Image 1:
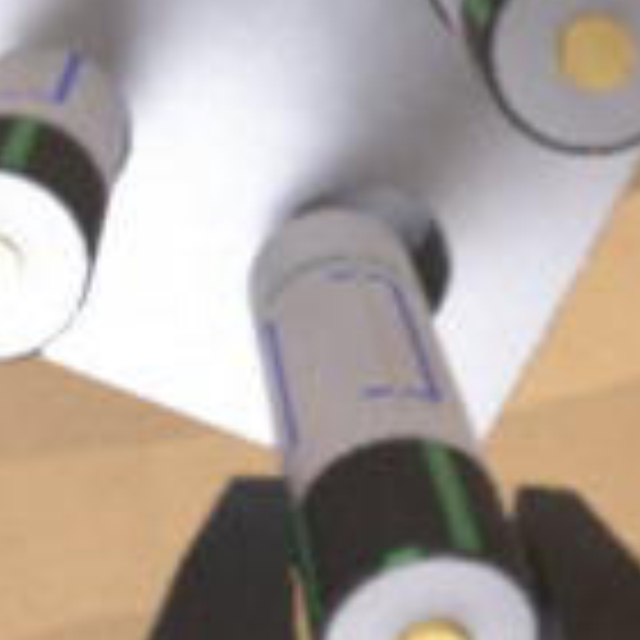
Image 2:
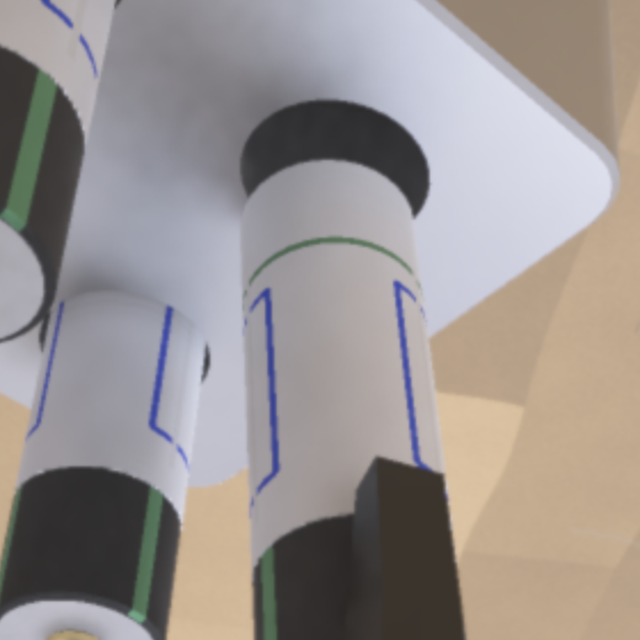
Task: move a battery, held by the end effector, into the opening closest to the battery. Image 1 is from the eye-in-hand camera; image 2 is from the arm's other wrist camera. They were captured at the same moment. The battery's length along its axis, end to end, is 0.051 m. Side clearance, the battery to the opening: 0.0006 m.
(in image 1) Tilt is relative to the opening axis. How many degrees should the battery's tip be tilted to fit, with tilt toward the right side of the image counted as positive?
4°

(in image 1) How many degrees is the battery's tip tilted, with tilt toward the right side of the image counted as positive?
-4°

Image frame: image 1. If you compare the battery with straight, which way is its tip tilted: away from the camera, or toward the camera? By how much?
Toward the camera, 6 degrees

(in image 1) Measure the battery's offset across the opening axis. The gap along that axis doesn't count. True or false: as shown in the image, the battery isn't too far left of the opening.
False

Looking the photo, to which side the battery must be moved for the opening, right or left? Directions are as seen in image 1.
Right
